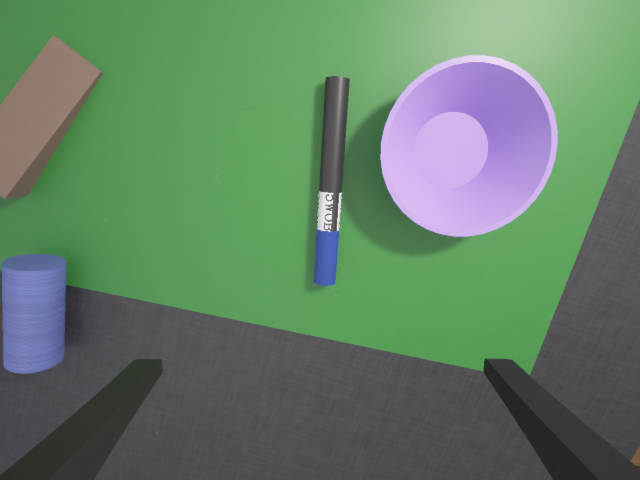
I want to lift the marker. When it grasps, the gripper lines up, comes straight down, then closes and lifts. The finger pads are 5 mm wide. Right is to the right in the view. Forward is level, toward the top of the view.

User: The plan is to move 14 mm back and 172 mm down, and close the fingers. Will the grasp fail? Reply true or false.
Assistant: false
